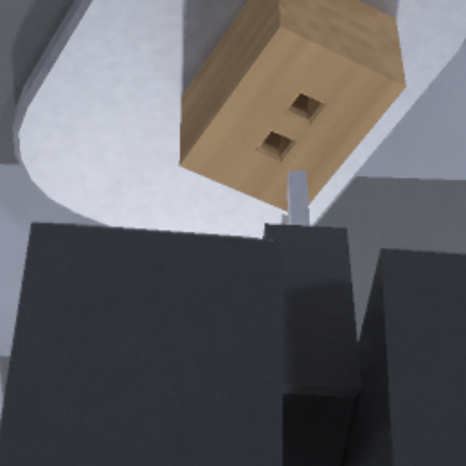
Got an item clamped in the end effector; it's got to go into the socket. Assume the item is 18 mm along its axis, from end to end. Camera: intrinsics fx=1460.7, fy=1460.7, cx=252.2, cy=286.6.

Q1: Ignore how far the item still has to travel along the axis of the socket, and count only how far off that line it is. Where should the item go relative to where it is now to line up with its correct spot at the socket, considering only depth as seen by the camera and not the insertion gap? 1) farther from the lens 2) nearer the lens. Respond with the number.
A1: 1

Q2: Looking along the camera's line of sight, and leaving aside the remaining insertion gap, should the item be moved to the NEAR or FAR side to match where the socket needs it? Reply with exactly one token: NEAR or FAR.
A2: FAR

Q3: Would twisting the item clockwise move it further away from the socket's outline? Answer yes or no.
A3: No
